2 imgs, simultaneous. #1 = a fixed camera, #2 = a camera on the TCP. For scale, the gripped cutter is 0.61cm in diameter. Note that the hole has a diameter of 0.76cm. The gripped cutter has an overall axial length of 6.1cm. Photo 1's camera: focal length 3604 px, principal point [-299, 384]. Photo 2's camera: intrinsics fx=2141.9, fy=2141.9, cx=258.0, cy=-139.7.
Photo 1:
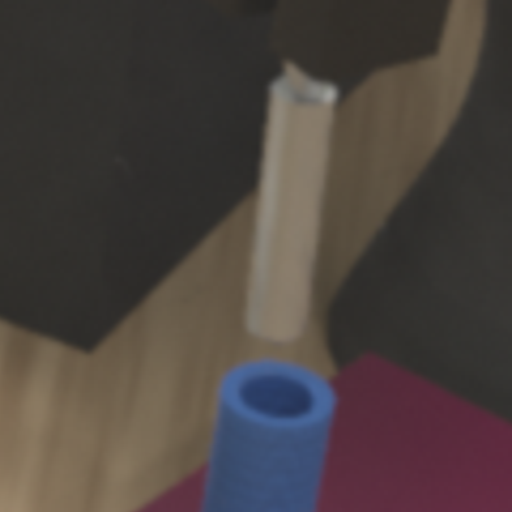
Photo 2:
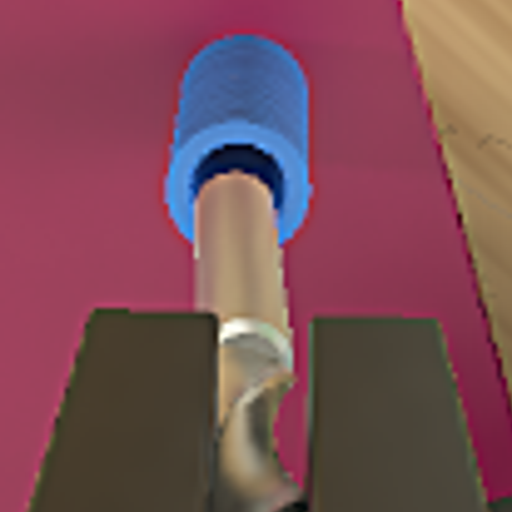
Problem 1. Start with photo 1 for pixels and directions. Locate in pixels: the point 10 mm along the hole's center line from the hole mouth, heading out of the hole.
[291, 312]
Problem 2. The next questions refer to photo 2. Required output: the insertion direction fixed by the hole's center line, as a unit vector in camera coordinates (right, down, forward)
[0.02, -0.21, 0.98]
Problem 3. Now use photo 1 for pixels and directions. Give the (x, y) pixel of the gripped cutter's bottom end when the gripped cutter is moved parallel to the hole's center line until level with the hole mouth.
[263, 399]
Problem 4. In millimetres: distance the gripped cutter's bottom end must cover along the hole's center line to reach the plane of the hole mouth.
8.5 mm
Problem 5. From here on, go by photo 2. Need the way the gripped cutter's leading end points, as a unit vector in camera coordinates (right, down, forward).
[-0.04, -0.21, 0.98]
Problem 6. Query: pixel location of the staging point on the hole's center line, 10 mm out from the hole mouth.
[234, 238]
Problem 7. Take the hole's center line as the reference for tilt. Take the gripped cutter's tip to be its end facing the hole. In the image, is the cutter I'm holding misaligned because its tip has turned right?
No
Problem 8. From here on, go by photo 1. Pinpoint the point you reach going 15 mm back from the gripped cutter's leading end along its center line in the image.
[290, 199]
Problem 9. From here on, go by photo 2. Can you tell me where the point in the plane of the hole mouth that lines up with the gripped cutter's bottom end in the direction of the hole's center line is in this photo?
[236, 168]
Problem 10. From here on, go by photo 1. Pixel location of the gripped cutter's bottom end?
[274, 329]
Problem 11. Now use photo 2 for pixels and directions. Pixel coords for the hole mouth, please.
[237, 190]
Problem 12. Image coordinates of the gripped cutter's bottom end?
[234, 207]
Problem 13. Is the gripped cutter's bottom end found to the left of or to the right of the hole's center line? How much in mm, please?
left, 0.2 mm
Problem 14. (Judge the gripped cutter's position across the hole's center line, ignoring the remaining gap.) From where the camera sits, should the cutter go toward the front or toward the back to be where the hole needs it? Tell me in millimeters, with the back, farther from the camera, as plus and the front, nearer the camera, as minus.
+1.8 mm
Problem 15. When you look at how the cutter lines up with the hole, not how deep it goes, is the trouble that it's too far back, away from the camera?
No
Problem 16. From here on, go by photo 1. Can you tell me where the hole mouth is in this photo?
[277, 393]
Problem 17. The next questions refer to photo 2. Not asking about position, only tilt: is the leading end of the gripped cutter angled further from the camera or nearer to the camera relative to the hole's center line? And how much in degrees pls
0 degrees
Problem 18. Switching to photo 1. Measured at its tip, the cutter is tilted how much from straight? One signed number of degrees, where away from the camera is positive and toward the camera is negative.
-2°
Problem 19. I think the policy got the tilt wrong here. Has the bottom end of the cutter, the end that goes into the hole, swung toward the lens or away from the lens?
toward
